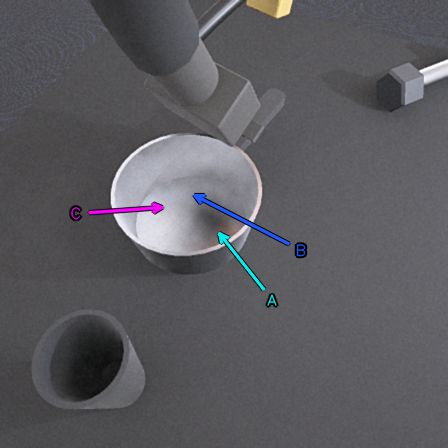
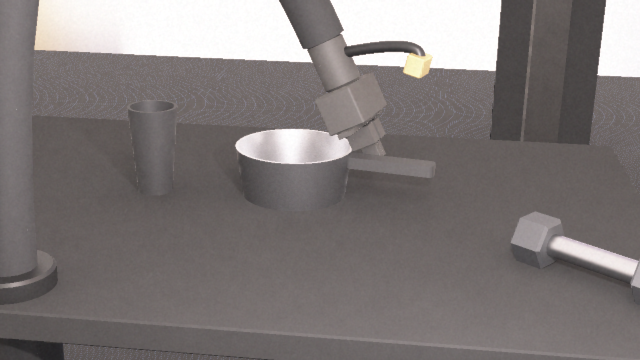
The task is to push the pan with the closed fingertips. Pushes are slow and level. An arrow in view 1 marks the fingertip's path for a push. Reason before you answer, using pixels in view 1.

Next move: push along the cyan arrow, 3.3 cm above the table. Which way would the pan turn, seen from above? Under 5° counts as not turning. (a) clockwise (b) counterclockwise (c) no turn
Center of mass: [193, 205]
Path: [263, 289] to [219, 233]
The line of the push goes through the center of mass.
That leaves almost no lever to turn it.
Answer: c
